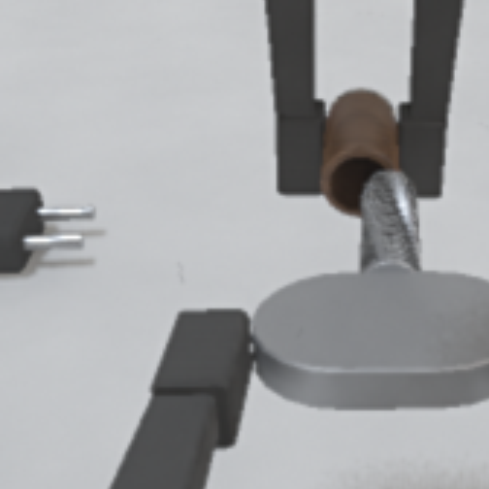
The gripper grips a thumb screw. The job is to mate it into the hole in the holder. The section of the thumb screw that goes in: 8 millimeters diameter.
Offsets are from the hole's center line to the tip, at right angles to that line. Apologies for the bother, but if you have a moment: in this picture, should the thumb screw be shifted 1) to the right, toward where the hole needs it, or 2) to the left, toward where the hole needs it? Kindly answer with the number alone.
2
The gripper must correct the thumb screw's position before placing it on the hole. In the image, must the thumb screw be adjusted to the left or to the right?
To the left
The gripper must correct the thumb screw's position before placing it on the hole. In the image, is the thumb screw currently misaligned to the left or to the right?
To the right
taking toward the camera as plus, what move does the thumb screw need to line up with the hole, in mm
+1.2 mm
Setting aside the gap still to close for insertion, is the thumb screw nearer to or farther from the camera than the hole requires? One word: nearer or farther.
farther
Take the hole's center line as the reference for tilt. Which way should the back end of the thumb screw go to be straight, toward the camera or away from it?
Away from the camera, by 5°.
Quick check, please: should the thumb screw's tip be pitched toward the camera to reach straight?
Yes
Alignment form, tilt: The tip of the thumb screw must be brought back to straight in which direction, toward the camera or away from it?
The tip must be brought back 5° toward the camera.
